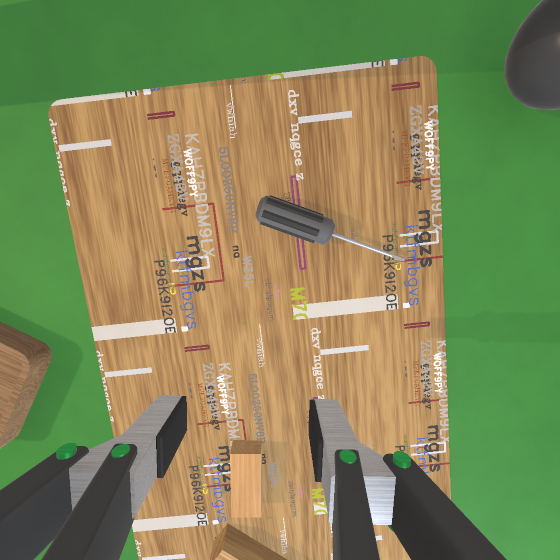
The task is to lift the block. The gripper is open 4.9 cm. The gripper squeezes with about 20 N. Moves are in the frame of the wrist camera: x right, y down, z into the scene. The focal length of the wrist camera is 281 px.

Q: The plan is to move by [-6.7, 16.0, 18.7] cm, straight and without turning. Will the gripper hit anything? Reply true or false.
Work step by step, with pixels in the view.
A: Path of the gripper's tip: [248, 414] to [204, 480]
Height above the table: 11.4 cm to -5.0 cm
After 15.3 cm, a finger hits the block at [246, 460].
Answer: true

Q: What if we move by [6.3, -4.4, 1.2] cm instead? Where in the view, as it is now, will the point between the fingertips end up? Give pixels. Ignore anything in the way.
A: [392, 302]

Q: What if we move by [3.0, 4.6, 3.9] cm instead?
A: [312, 464]

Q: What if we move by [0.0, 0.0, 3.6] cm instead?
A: [255, 381]

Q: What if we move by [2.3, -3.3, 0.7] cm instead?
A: [304, 330]
